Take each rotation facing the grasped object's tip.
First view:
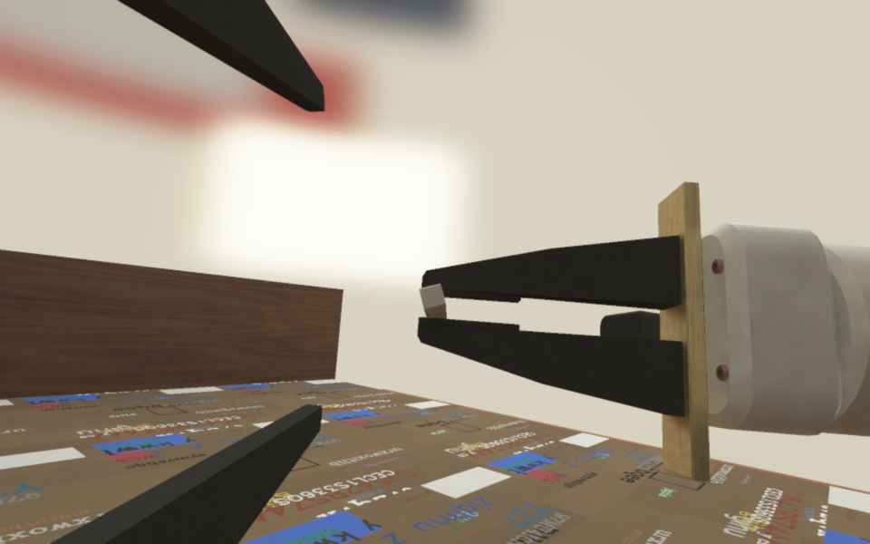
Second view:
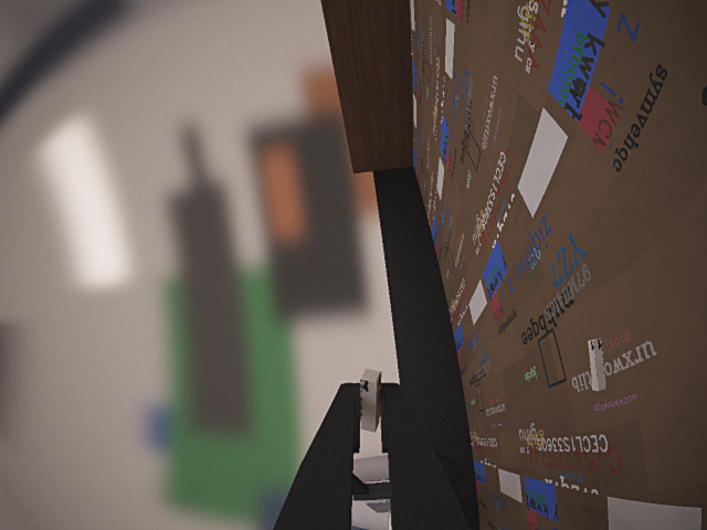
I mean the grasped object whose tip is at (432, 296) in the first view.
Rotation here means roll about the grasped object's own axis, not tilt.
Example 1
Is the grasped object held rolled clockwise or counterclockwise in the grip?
counterclockwise
